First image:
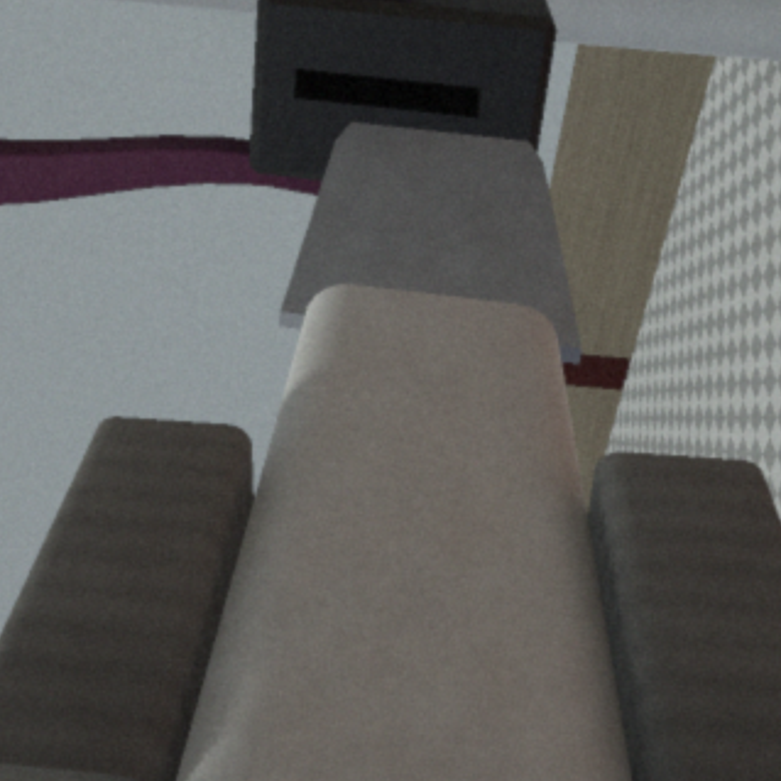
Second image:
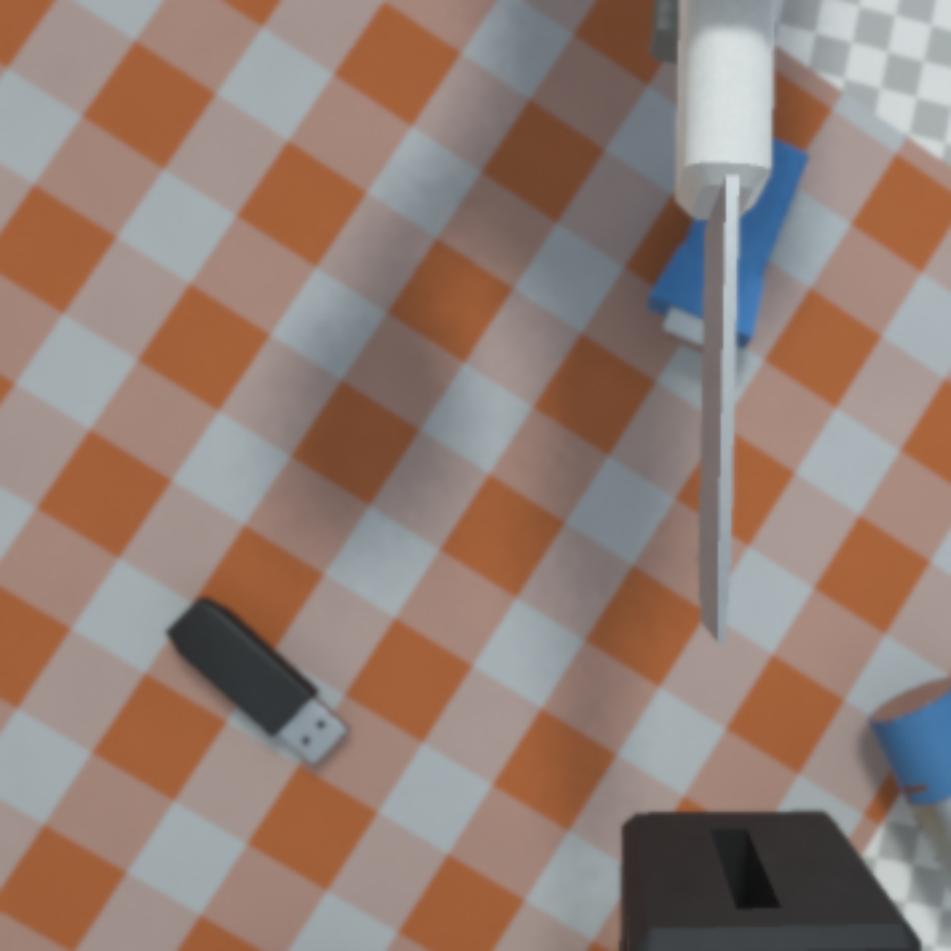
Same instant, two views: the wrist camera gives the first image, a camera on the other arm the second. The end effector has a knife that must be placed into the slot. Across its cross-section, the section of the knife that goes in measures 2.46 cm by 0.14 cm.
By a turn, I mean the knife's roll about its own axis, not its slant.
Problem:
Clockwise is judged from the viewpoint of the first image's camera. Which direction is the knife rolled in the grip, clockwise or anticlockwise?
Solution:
clockwise

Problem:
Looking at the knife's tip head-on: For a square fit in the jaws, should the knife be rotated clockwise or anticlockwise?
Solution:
clockwise

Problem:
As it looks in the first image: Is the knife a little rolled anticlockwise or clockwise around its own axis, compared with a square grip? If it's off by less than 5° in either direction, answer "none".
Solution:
none

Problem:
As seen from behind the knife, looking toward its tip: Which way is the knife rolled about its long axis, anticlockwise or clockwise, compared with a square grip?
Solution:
clockwise
